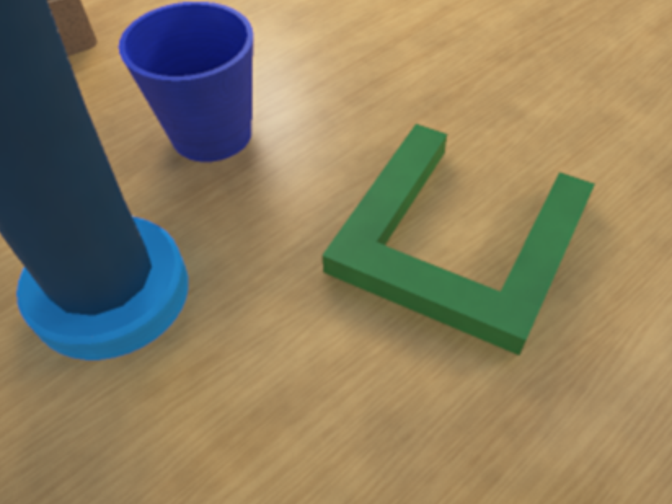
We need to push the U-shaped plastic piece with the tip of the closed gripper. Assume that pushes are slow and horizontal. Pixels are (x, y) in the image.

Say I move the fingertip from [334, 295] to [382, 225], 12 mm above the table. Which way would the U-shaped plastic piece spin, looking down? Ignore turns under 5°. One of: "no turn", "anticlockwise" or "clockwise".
clockwise
